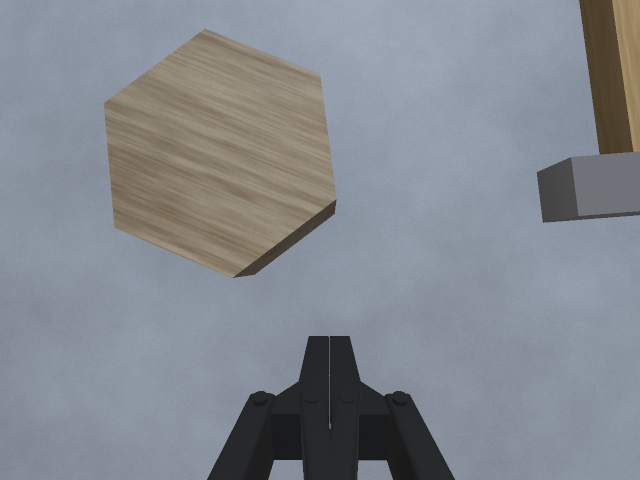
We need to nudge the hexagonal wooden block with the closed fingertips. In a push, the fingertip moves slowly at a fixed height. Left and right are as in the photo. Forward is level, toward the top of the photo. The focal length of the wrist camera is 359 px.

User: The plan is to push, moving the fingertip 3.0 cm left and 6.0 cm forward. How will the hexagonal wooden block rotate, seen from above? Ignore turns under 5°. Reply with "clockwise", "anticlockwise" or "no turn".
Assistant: no turn

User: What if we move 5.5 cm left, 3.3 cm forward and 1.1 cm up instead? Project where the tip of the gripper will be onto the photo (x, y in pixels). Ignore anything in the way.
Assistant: [181, 271]

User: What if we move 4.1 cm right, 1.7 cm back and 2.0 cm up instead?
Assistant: [453, 424]
